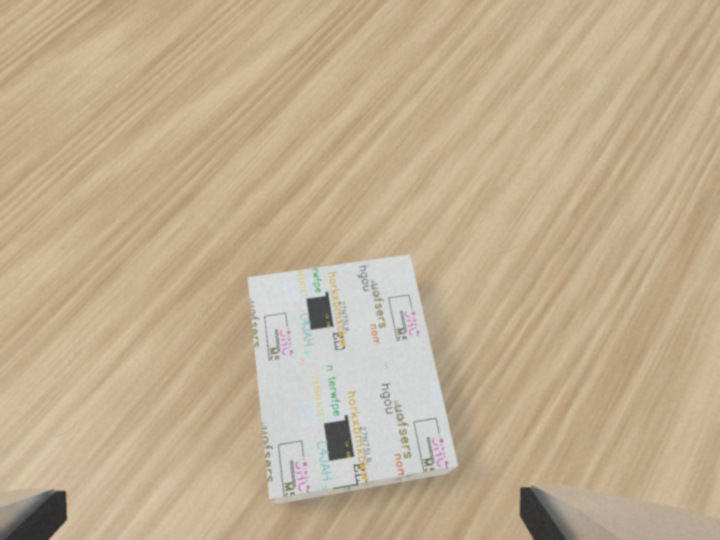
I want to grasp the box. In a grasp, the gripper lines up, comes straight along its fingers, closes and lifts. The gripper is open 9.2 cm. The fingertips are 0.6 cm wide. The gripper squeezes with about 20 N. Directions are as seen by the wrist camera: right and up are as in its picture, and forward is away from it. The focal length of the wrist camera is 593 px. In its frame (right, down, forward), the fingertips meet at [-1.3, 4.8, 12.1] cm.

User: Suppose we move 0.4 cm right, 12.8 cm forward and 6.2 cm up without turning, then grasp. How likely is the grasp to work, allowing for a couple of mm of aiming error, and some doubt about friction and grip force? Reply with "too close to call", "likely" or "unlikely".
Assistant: unlikely

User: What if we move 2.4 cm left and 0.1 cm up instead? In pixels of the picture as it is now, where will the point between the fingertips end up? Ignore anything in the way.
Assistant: [179, 495]

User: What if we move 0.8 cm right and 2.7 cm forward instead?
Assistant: [340, 460]

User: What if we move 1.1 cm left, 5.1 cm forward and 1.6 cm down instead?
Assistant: [275, 487]

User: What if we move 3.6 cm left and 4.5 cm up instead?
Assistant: [119, 284]
